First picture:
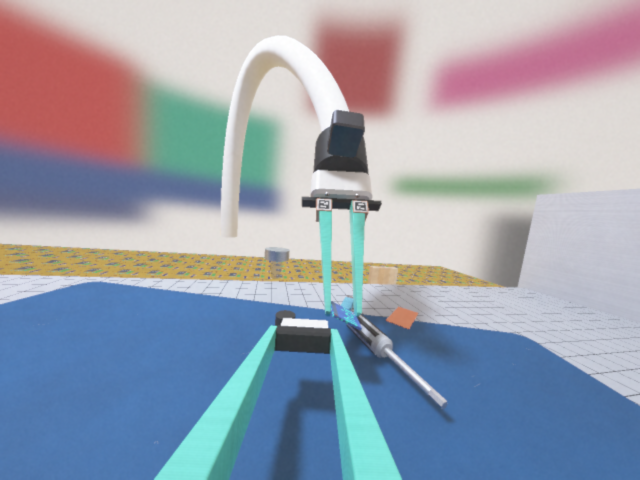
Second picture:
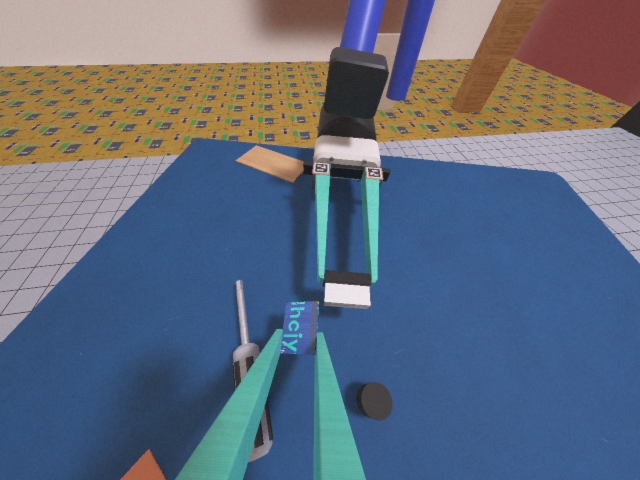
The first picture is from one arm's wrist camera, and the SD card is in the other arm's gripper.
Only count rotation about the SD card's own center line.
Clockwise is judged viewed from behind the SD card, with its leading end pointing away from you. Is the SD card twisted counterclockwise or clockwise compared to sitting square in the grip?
counterclockwise

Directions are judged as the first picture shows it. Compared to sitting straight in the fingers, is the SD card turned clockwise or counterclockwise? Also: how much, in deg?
clockwise, 24.5 degrees

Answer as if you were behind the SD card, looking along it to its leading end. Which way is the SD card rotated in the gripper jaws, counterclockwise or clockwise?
counterclockwise
